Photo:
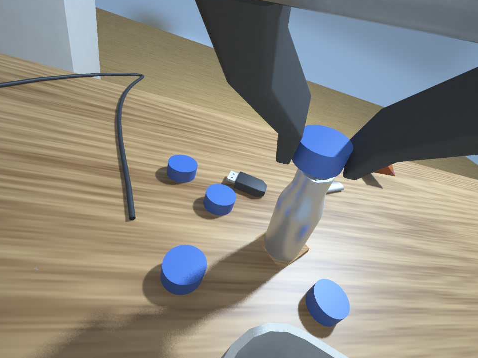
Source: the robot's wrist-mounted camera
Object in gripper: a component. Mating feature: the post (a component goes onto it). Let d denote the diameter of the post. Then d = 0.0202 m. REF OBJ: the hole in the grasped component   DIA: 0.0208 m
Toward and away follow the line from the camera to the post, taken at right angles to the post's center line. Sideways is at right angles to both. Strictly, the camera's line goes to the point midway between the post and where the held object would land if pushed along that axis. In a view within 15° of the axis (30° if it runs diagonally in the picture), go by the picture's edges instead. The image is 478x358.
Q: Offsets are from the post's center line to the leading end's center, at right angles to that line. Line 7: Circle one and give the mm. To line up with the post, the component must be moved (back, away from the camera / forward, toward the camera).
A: Back, away from the camera, 6 mm

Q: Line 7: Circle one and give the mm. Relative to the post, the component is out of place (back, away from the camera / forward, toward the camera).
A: Forward, toward the camera, 6 mm

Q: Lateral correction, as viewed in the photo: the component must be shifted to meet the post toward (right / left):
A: Right

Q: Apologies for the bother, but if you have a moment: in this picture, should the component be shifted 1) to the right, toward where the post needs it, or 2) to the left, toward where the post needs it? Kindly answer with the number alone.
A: 1

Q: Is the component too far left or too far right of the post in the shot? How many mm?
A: Left, 2 mm

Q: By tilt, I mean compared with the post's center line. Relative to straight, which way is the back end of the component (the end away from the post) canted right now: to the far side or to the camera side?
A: Far side

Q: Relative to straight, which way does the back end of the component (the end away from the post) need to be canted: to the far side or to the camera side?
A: Camera side

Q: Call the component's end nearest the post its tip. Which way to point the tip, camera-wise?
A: Away from the camera.
